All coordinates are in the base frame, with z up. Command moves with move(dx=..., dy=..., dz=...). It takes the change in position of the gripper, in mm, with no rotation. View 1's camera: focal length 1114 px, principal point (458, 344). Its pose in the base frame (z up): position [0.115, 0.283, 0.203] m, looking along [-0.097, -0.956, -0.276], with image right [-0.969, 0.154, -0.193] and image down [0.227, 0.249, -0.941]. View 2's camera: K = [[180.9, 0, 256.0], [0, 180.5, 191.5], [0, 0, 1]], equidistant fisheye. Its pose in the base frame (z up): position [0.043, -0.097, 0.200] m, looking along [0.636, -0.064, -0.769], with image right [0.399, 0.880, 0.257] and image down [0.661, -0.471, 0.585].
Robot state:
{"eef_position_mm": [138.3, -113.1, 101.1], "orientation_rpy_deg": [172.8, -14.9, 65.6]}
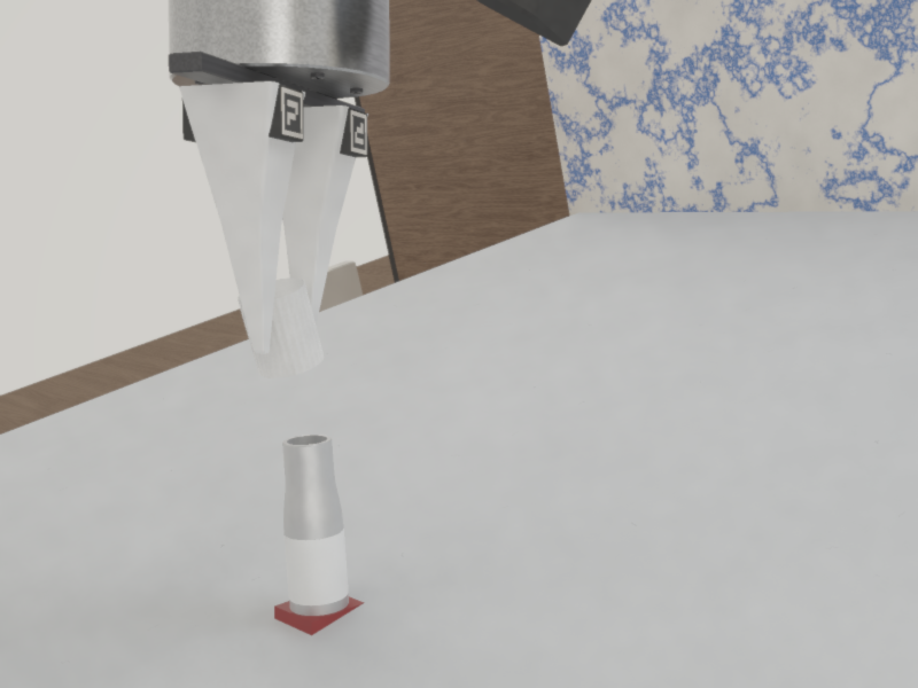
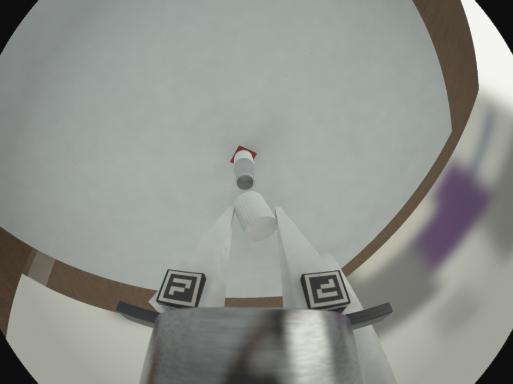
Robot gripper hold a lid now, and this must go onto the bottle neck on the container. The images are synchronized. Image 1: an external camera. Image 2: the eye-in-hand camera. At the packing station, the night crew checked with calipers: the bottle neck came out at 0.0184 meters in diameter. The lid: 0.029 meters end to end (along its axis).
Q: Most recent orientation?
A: [172.8, -14.9, 65.6]
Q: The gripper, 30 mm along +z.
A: move(dx=0.0, dy=0.0, dz=30.0)
